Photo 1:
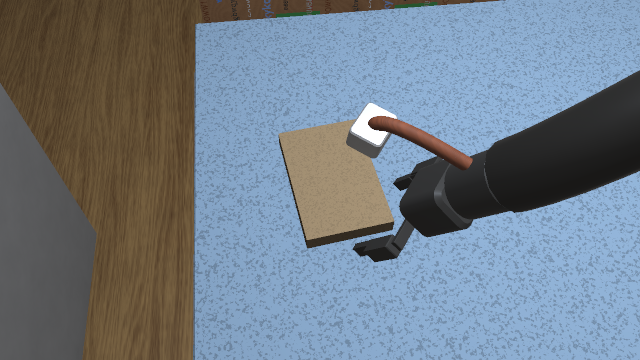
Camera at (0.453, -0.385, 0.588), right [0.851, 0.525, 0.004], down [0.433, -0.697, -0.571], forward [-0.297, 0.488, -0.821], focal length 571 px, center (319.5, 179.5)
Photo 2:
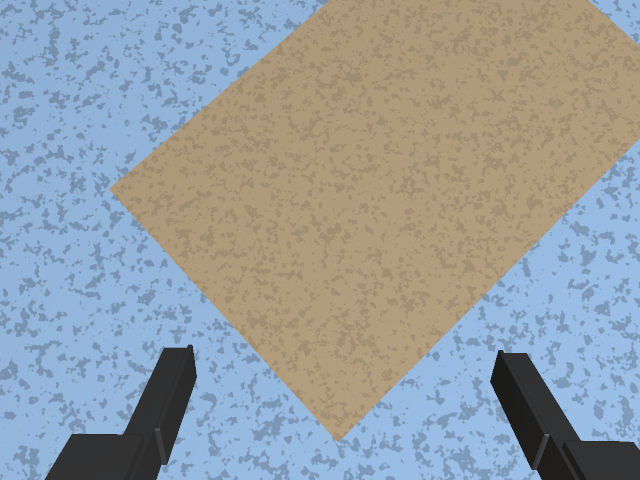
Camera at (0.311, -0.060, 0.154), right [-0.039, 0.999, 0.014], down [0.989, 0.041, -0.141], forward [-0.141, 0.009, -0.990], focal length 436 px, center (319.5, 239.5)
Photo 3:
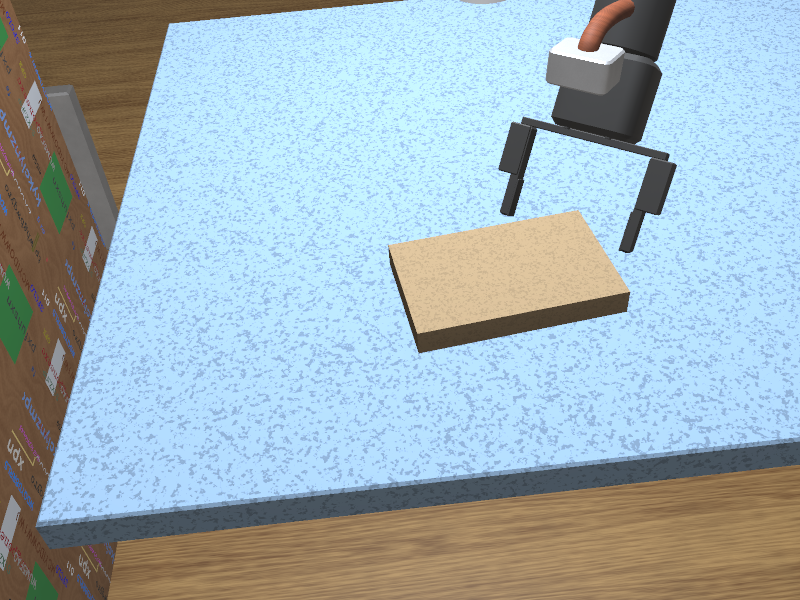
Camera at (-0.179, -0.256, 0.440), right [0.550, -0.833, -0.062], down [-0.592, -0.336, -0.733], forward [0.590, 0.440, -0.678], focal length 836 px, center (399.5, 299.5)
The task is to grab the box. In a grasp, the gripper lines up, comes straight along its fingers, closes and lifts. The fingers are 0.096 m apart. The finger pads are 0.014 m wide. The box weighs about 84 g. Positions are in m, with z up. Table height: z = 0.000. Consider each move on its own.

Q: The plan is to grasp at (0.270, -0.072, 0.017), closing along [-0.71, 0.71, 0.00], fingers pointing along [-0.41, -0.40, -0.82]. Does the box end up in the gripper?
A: No.

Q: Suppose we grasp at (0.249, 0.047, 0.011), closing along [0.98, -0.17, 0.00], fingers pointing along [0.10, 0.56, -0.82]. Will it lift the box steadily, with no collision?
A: No
